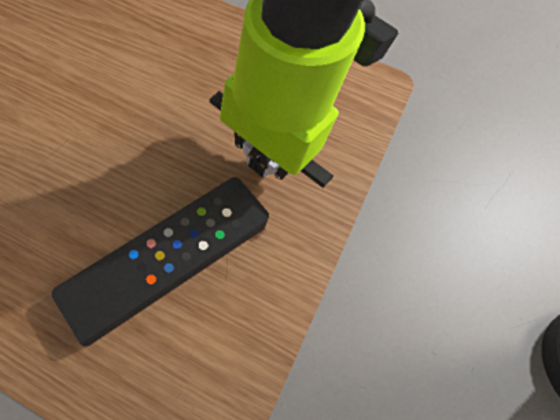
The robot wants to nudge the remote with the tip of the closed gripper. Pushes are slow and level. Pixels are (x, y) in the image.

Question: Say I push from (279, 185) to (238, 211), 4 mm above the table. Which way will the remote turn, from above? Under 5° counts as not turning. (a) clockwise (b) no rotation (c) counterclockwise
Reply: b
